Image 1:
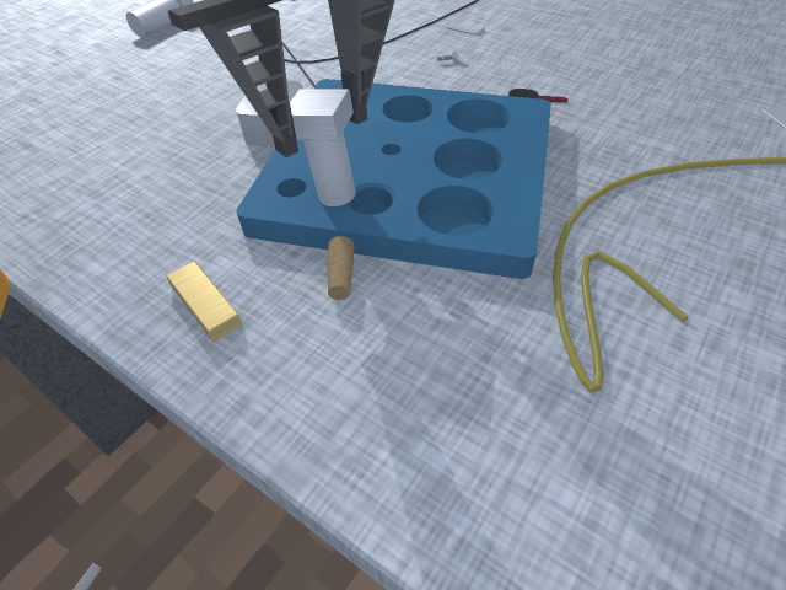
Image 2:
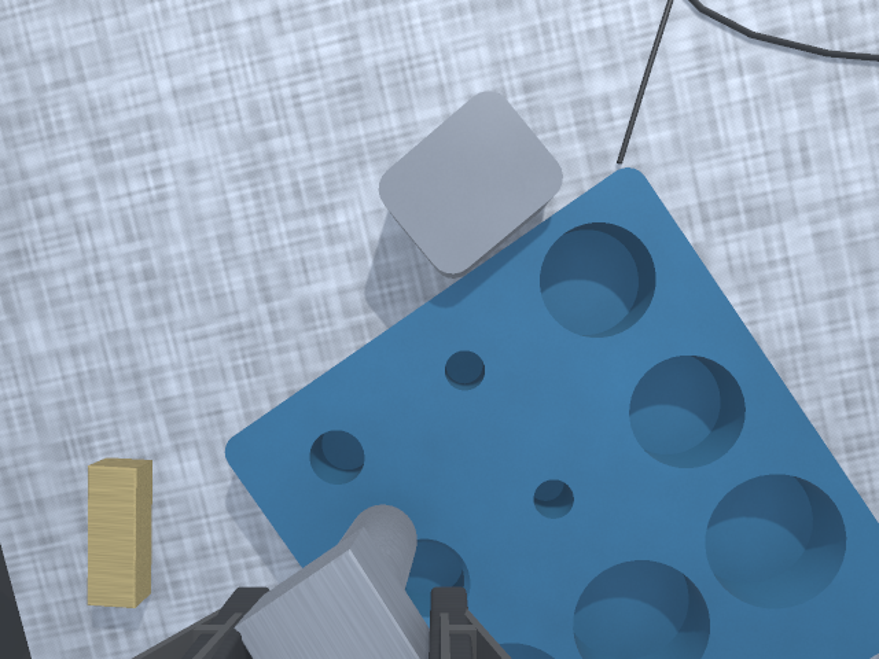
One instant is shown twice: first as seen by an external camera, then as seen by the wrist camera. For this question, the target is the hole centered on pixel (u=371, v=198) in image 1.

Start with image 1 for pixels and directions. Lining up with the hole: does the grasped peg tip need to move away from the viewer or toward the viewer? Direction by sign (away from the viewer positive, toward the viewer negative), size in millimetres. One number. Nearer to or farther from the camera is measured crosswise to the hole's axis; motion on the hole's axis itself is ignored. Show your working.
Image 1: leading end at x=337, y=195, hole at x=371, y=198
Image 2: leading end at x=382, y=539, hole at x=425, y=583
Let g be the gap along the axis, d the offset away from image 1's camera, and s the offset to the right in image 1
s ≈ -20.4 mm
In image 1 it looks 3.5 mm out along the axis: 0.77 g + 0.63 d + 0.02 s = 3.5
In image 2 it looks -11.2 mm out along the axis: 0.52 g - 0.75 d + 0.41 s = -11.2
Solving: g = 1.3 mm, d = 4.7 mm
Answer: -4.7
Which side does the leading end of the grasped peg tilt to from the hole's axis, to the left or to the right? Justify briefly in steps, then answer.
Leading end at x=337, y=195
50 mm back along its center line: x=319, y=120
If it were straight, that would be at x=327, y=123
The difference has a component of 7.7 px to the left
At about 1.83 px/mm, that's 7.7 / 1.83 = 4.2 mm
Its back end leans asin(4.2 / 50) = 5° that way, so its leading end points to the right
Answer: Right
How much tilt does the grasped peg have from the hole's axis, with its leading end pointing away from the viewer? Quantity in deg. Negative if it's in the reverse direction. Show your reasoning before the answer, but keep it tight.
If it were straight, the grasped peg would be seen about 51° from end-on
It's seen about 56° from end-on
Its back end leans 56 - 51 = 5° away from the viewer, so its leading end points toward the viewer
Answer: -5
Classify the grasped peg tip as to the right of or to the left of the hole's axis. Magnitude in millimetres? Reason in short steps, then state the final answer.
Leading end at x=337, y=195, hole at x=371, y=198
Gap along the axis ≈ 1.3 mm
Pushed straight in, it lands at x=337, y=196
Its miss has a component of 33.1 px to the left
Scale that way ≈ 1.62 px/mm
Offset = 33.1 / 1.62 = 20.4 mm
Answer: Left, 20.4 mm
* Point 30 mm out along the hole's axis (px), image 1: x=367, y=157
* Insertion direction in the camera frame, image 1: [0.03, 0.65, 0.76]
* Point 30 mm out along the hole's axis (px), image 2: x=417, y=646
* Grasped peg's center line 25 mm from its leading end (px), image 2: x=366, y=573
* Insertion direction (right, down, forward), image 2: [0.03, -0.05, 1.00]
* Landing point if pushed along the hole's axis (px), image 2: x=383, y=537
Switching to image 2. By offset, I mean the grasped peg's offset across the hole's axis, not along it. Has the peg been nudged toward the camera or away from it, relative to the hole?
Toward it
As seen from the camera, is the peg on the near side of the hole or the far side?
near
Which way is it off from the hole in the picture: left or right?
Left
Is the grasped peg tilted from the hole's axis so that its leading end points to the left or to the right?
Right
